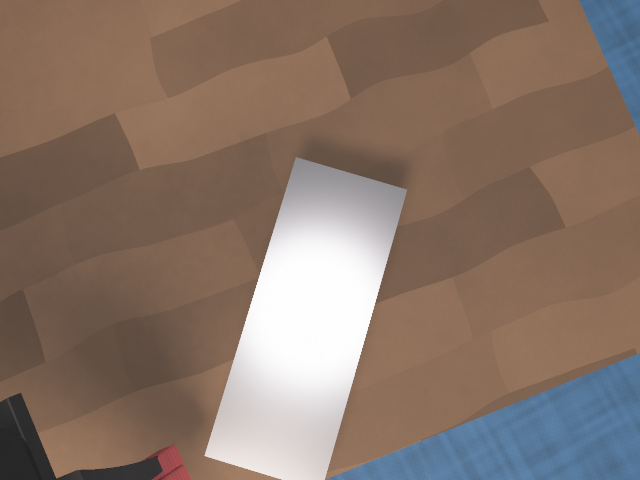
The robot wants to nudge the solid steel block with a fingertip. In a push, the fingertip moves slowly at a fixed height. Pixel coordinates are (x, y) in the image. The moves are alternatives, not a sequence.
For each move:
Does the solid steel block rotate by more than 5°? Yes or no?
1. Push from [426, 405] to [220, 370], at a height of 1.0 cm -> Yes
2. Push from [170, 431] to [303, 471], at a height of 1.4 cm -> Yes
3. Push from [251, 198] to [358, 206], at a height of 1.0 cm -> Yes
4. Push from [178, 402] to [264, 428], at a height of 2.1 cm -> Yes
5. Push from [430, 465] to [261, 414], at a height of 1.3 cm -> Yes
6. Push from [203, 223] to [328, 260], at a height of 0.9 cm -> Yes
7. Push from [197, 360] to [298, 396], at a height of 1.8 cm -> Yes
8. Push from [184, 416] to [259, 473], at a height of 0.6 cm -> Yes
